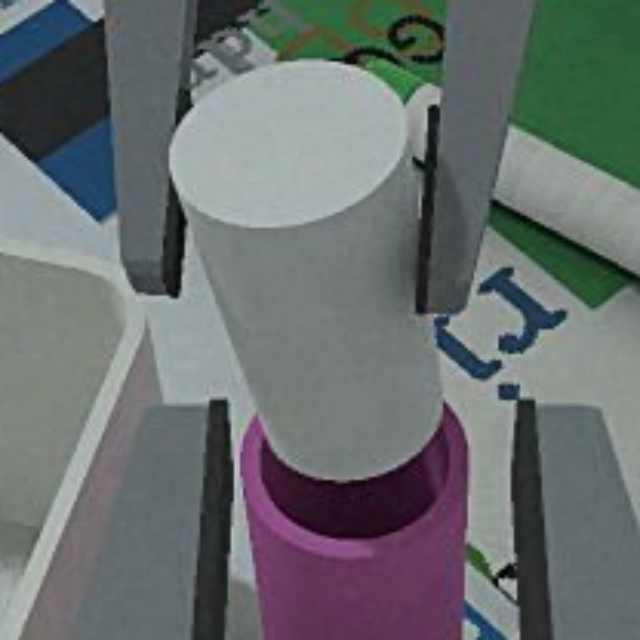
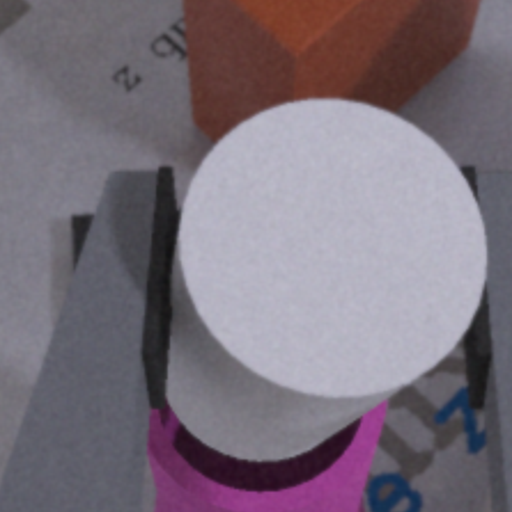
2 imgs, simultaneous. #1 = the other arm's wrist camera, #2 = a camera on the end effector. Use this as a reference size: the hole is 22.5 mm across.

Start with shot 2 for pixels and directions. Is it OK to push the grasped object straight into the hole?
Not yet. Tilt the grasped object's back end 8° left and 5° away from the camera, pivoting on its tip. Then push it straight in.
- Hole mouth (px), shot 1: [354, 458]
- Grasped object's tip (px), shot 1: [353, 409]
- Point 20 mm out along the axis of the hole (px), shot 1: [349, 357]
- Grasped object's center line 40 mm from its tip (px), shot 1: [288, 142]
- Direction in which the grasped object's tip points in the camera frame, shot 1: [0.15, 0.59, 0.80]
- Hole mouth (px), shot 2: [261, 389]
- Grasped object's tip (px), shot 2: [261, 359]
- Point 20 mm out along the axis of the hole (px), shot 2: [262, 327]
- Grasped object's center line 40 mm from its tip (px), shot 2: [335, 244]
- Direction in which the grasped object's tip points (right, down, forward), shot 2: [-0.18, 0.27, 0.95]
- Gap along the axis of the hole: 10.2 mm
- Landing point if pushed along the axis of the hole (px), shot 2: [260, 389]
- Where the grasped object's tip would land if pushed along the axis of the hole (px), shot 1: [355, 458]

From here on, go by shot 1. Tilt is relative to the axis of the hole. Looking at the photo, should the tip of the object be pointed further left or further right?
It should be pointed further left.

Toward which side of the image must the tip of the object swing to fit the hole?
Left

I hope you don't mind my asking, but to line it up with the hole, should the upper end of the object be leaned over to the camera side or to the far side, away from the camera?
Camera side
